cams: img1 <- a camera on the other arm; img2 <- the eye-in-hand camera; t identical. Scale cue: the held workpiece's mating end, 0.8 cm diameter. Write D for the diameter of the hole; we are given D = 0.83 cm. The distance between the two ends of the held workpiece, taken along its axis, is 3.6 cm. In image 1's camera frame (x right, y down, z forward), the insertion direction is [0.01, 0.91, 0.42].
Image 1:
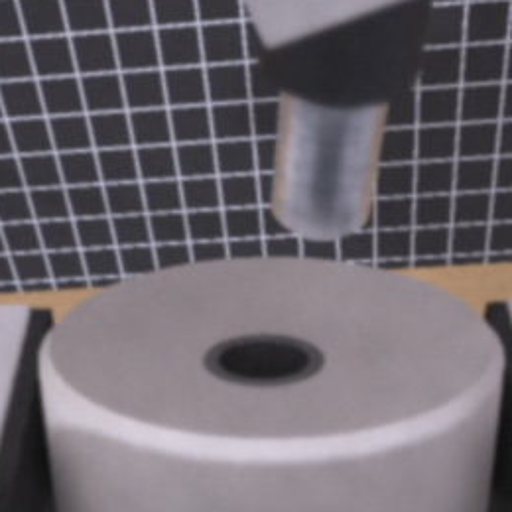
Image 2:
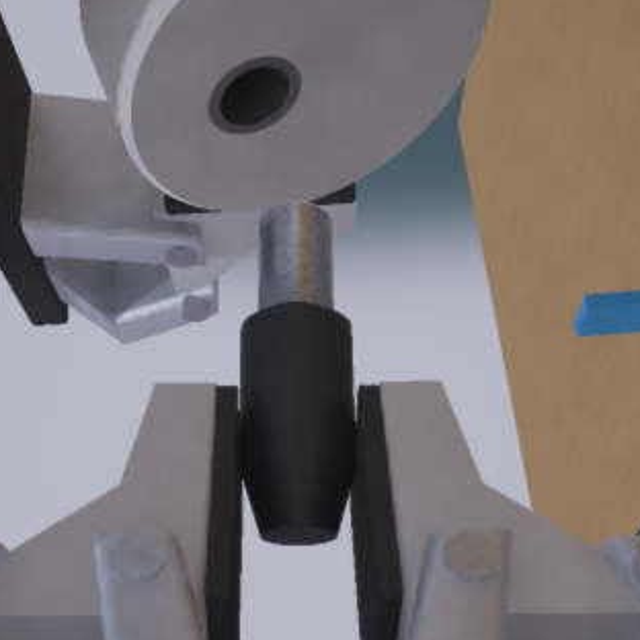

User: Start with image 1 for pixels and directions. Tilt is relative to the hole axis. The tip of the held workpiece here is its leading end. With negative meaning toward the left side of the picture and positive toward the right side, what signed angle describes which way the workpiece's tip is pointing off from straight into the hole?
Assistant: -4°

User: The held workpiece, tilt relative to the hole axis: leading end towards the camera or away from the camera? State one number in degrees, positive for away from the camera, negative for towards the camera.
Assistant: +20

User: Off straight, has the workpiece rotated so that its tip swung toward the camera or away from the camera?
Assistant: Away from the camera

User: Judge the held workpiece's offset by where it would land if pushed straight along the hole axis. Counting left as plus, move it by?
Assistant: 4.6 mm

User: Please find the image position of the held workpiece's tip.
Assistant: x=318, y=219

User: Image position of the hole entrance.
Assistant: x=263, y=359

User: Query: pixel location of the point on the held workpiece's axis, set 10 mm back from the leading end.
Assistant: x=332, y=113

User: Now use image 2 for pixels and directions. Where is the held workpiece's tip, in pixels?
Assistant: x=294, y=214

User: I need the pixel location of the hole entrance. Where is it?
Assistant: x=254, y=96

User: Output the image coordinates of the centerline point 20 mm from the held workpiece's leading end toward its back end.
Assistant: x=296, y=382

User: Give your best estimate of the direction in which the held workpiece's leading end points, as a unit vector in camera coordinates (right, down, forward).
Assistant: [0.00, -0.94, 0.33]

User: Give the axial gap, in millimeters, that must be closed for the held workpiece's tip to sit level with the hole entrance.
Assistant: 13.1 mm

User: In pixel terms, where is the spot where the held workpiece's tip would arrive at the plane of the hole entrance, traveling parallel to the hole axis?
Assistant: x=253, y=127

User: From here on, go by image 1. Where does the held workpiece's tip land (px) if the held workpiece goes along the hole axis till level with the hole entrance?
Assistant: x=315, y=361

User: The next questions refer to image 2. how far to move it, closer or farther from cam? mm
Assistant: closer, 4.3 mm

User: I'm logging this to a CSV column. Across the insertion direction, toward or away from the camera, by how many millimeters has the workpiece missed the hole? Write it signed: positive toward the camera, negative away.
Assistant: -4.3
